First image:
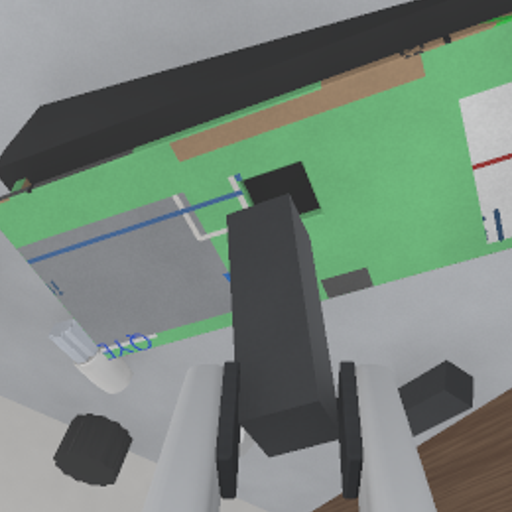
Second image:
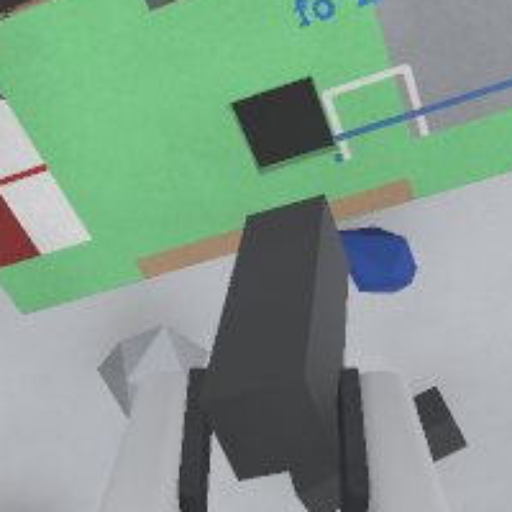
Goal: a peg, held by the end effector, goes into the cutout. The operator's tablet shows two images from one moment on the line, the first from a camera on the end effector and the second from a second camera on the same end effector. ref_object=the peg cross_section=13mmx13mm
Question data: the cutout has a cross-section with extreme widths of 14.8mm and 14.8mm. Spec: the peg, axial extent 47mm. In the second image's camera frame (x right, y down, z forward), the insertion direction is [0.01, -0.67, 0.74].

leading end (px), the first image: (269, 226)
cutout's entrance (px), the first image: (282, 198)
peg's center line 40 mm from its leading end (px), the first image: (288, 394)
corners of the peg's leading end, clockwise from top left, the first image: (226, 214), (288, 193), (310, 238), (251, 257)
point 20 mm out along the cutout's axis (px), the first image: (282, 252)
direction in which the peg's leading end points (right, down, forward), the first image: [-0.10, -0.79, 0.60]
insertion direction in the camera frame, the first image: [-0.01, -0.71, 0.70]
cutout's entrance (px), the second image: (283, 128)
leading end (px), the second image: (298, 239)
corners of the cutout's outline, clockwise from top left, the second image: (227, 105), (310, 77), (337, 151), (259, 176)
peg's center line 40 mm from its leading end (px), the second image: (275, 396)
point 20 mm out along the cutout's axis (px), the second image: (283, 192)
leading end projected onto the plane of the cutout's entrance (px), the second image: (297, 168)
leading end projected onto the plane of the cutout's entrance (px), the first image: (270, 168)

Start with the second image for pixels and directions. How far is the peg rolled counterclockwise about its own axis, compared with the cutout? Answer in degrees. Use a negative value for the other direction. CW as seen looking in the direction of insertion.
-0.2

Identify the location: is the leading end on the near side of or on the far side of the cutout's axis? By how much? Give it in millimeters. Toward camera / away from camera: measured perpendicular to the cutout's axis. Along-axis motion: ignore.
far side, 7.9 mm

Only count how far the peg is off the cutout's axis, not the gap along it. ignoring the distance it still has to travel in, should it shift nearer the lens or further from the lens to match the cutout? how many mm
nearer the lens, 7.9 mm

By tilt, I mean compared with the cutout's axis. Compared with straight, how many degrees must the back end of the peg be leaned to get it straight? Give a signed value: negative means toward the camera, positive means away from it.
+7.1°

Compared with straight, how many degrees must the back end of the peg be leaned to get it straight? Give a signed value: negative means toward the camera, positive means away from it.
+7.1°

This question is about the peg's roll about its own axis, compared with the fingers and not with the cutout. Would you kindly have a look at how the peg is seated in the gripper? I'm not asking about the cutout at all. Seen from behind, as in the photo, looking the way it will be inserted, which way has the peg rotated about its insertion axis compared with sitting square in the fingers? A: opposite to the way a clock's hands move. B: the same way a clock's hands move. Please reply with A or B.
A

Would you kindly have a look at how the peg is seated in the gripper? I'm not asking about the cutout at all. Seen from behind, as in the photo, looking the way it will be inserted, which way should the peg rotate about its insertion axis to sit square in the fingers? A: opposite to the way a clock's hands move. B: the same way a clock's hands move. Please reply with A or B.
B

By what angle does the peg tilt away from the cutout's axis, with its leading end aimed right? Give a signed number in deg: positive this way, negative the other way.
4.8

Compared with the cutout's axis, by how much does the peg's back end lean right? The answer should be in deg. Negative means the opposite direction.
-4.8

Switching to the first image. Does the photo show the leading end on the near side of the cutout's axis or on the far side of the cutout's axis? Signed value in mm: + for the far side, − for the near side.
-7.8

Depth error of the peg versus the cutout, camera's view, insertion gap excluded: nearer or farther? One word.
nearer
